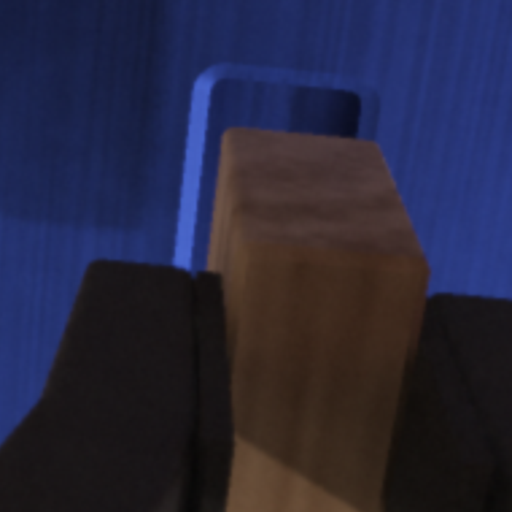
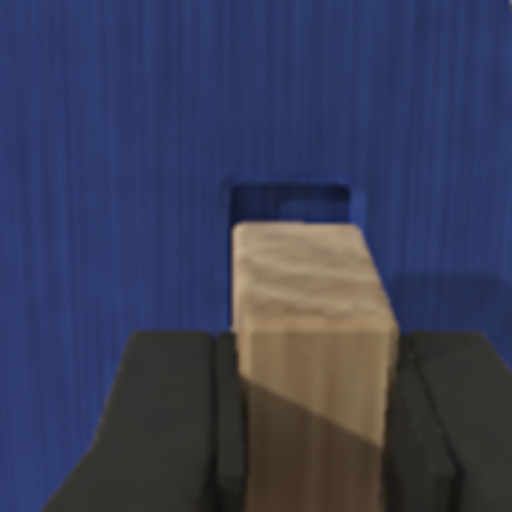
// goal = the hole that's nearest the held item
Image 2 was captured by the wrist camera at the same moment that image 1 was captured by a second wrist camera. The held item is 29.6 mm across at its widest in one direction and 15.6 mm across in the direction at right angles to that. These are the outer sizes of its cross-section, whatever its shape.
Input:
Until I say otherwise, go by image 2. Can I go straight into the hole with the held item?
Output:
Yes. It's lined up and straight, so slide it straight in.
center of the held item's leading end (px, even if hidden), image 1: (282, 271)
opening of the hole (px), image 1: (270, 221)
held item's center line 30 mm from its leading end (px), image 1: (305, 402)
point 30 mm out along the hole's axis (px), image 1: (289, 328)
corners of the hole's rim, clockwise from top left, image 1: (211, 78), (365, 94), (324, 353), (181, 339)
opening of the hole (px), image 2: (289, 292)
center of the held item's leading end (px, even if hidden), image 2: (293, 333)
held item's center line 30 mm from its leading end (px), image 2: (312, 440)
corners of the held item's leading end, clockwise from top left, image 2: (241, 229), (351, 229), (342, 431), (238, 431)
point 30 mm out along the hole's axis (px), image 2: (305, 381)
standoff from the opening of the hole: 15.3 mm
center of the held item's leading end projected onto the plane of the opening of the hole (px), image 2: (286, 292)
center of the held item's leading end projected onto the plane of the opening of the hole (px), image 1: (273, 221)
